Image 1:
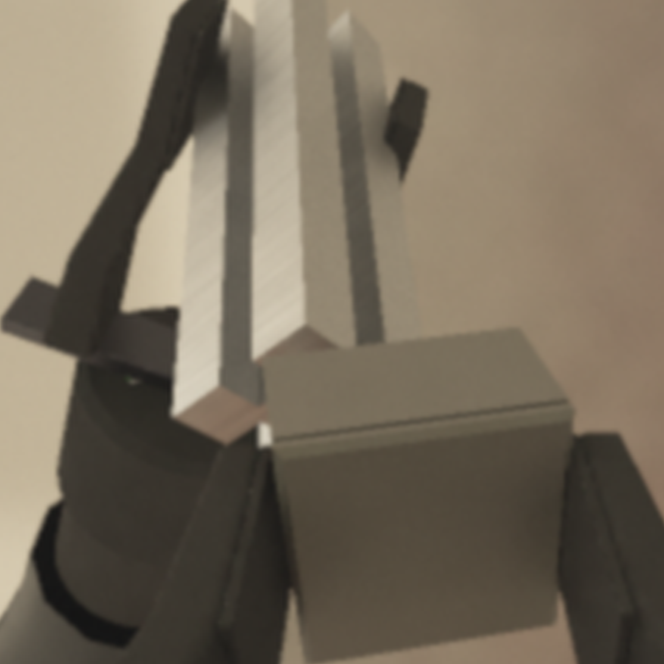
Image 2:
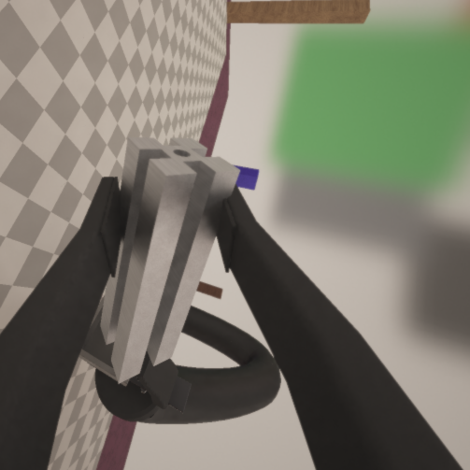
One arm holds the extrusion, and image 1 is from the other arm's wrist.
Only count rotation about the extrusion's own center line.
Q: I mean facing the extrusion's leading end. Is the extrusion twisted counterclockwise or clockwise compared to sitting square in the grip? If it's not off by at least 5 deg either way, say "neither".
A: Clockwise
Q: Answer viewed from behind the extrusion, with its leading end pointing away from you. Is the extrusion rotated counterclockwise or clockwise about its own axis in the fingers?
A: Counterclockwise
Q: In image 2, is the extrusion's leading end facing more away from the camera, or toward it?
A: Away
